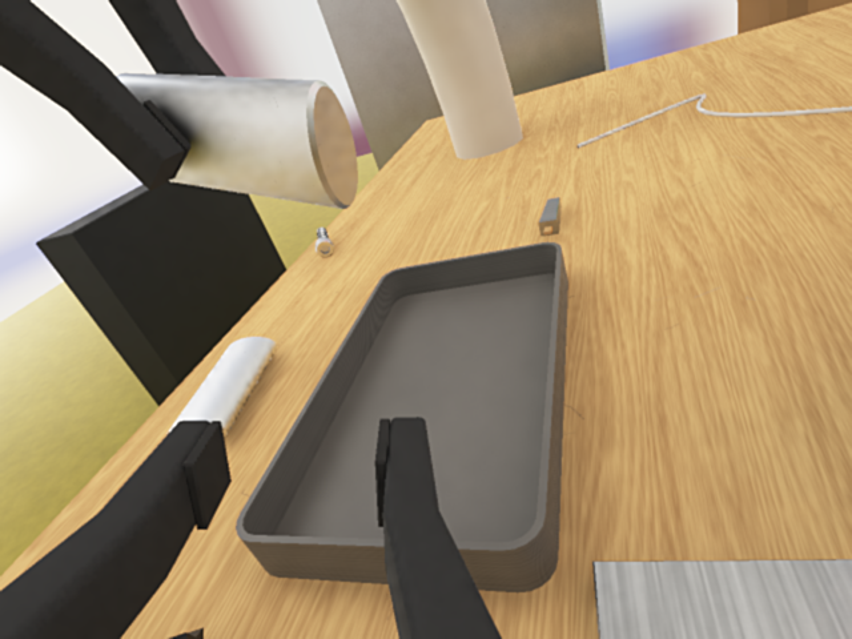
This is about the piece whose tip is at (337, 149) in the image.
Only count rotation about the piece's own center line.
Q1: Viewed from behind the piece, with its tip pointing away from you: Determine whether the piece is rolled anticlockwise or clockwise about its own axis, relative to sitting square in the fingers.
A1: clockwise
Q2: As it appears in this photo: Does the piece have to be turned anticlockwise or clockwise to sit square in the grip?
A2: clockwise
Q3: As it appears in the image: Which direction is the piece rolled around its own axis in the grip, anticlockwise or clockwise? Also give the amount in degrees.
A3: 6° anticlockwise
